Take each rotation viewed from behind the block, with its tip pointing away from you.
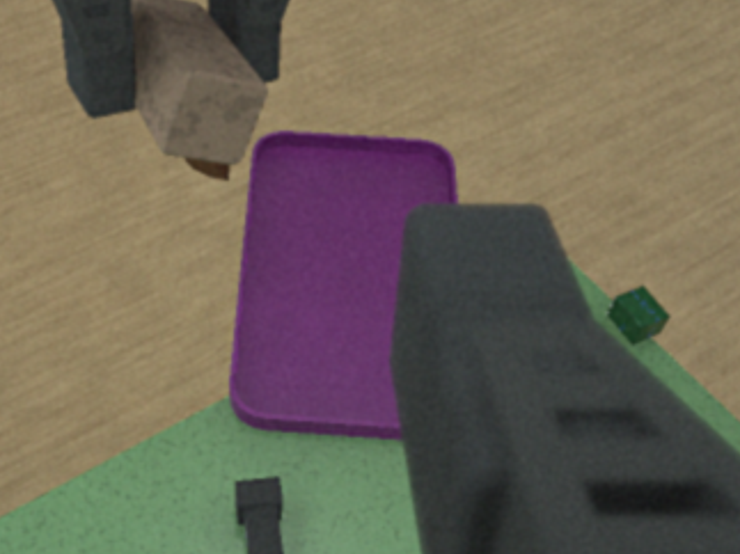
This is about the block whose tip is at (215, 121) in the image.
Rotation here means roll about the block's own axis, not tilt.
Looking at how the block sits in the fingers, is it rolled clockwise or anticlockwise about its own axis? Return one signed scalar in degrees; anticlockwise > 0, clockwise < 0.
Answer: 21
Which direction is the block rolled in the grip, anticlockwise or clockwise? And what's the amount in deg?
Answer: 21 deg anticlockwise
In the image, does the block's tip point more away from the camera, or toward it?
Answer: toward
